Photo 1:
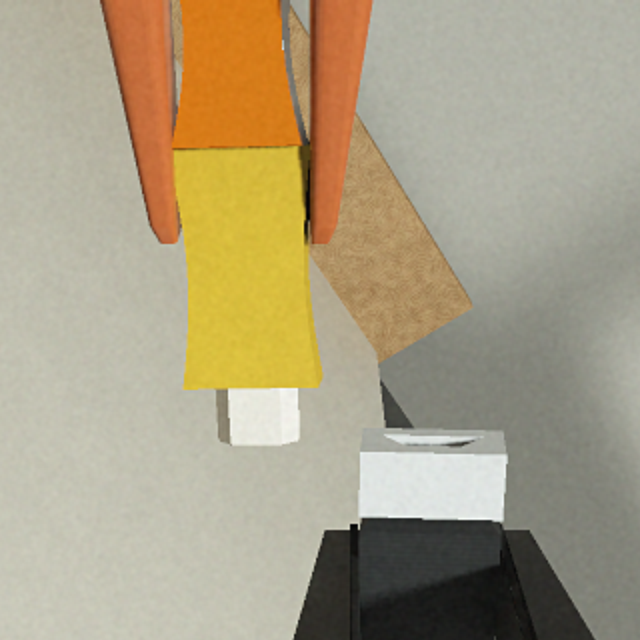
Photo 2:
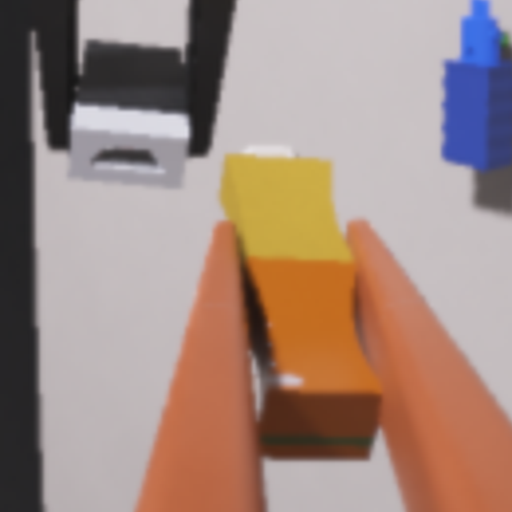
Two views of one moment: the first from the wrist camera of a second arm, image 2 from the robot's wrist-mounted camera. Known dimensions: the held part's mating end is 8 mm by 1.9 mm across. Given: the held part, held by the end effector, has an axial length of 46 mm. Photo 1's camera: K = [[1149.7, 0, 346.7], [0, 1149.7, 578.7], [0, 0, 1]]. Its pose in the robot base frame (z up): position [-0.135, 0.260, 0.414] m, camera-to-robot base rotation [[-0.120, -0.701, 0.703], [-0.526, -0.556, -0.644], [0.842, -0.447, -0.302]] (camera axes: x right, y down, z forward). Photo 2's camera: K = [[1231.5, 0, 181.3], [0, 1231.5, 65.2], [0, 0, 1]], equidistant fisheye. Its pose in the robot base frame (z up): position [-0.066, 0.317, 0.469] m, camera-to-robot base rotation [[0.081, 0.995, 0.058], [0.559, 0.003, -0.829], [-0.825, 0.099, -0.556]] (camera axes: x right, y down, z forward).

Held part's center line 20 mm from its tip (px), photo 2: (288, 253)
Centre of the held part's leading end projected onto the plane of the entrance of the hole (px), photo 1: (257, 446)
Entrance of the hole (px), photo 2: (127, 158)
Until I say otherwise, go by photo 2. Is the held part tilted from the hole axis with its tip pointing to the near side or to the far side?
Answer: Near side
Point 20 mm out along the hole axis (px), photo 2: (123, 239)
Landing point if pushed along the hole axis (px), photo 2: (269, 150)
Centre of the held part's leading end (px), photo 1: (257, 443)
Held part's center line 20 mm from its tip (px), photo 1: (247, 227)
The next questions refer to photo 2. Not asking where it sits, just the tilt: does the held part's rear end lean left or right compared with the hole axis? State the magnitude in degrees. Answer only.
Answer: 0 degrees
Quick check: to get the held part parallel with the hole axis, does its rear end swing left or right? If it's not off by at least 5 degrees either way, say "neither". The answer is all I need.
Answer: neither
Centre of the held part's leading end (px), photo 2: (270, 152)
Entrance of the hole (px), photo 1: (433, 441)
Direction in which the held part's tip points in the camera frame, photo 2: [-0.04, -0.48, 0.87]
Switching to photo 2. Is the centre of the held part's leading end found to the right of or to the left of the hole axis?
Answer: Right
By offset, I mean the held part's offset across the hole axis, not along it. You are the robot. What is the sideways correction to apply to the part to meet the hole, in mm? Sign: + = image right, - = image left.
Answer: -17.2 mm
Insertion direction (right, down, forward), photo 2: [-0.02, -0.36, 0.93]
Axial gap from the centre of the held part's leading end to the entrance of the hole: 0.4 mm
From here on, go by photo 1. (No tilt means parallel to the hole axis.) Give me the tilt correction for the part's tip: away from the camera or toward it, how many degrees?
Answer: Away from the camera, 8°
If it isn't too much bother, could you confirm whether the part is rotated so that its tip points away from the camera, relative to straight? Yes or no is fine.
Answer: No
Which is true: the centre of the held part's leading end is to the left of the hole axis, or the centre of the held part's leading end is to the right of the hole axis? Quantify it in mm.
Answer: Left, 17.1 mm
